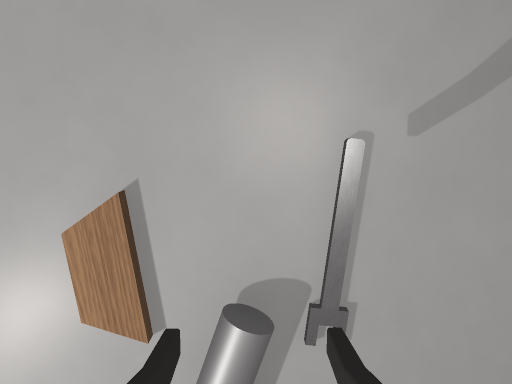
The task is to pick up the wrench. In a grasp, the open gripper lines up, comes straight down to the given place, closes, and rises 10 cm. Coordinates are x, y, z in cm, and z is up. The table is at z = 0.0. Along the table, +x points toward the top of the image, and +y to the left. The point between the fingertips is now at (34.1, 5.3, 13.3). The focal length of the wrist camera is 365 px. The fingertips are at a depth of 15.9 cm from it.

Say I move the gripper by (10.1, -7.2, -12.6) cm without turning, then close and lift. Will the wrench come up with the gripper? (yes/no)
no

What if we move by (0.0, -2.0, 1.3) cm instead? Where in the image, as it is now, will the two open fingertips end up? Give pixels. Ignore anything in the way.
(222, 359) and (381, 358)

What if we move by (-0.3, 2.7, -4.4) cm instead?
(147, 302) and (262, 302)
